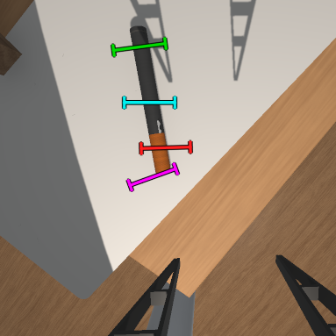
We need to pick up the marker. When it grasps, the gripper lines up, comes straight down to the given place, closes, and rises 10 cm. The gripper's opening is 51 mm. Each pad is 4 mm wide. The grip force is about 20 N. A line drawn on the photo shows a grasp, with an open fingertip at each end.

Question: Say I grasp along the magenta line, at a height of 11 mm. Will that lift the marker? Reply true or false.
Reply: false
